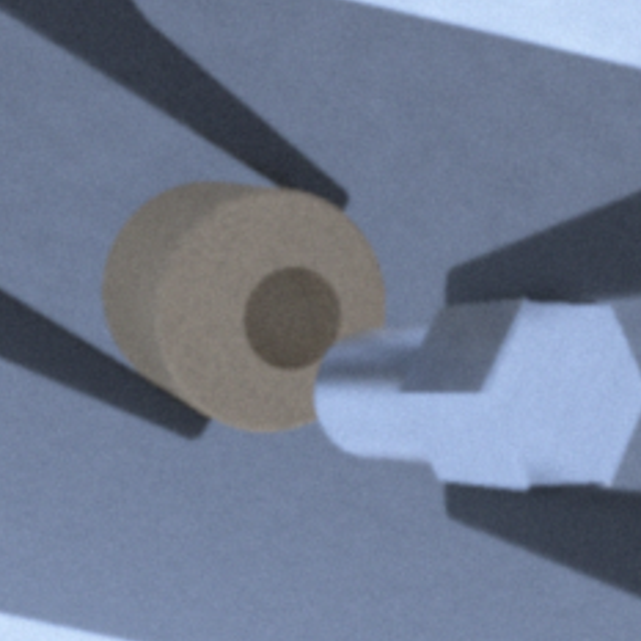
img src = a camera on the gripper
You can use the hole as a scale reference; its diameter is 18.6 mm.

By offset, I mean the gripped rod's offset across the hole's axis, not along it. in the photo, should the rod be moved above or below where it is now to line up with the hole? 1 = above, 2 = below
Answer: 1
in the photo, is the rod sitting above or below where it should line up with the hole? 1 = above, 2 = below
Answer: 2
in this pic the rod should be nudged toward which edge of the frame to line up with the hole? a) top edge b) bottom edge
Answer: a
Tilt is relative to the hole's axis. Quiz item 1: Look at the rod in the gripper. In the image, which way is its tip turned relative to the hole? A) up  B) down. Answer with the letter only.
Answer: B
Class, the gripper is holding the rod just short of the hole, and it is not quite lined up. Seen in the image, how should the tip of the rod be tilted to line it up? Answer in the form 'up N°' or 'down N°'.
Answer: up 10.9°
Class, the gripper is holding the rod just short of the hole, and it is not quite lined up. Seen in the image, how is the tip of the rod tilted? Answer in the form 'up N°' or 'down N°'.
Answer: down 10.9°
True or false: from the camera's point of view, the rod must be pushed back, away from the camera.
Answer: True
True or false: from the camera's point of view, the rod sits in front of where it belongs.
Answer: True
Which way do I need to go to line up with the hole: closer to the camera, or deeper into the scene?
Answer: Deeper into the scene.
